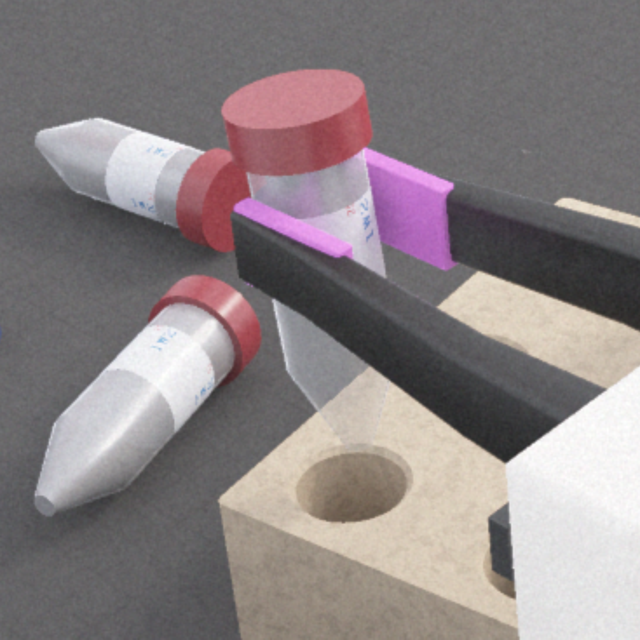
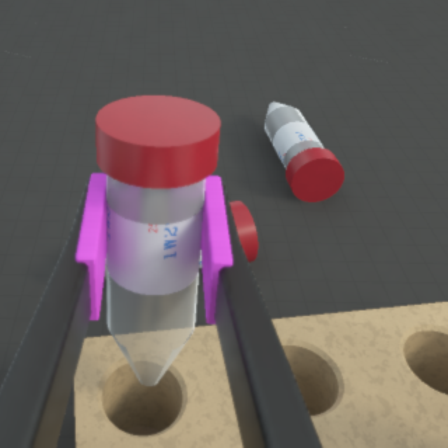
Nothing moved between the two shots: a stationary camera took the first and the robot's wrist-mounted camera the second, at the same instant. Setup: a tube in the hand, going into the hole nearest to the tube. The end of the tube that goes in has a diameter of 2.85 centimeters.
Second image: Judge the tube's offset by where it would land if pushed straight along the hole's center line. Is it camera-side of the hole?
Yes.

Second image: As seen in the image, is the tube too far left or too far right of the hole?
Too far right

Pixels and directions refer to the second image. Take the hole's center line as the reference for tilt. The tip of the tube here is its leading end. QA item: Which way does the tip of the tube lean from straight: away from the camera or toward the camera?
The tip leans 6° toward the camera.

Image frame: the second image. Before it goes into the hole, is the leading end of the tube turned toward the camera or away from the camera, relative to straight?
toward
